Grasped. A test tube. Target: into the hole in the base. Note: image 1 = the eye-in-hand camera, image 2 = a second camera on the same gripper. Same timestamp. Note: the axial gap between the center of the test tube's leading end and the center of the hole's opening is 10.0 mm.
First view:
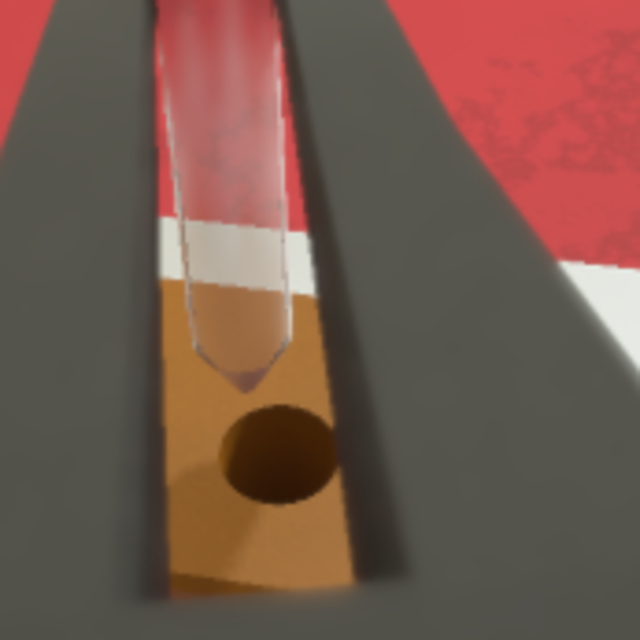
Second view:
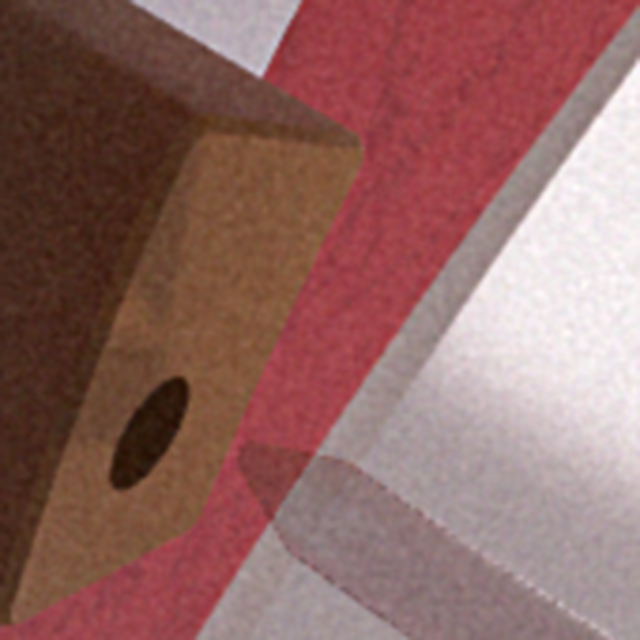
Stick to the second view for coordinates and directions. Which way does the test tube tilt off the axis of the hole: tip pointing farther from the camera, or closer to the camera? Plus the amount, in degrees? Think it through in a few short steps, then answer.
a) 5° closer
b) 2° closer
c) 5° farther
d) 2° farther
If it were straight, the test tube would be seen about 73° from end-on
It's seen about 68° from end-on
Its back end leans 73 - 68 = 5° closer to the camera, so its tip points farther from the camera
Answer: c
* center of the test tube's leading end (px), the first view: (245, 382)
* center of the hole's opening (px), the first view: (279, 453)
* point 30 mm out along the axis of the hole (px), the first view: (268, 269)
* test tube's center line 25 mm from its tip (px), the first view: (234, 240)
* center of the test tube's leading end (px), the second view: (244, 452)
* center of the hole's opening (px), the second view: (150, 434)
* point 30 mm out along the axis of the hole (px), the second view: (390, 590)
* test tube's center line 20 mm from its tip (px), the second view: (400, 564)
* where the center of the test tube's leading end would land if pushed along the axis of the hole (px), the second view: (169, 401)
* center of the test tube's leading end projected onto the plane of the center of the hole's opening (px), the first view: (249, 440)
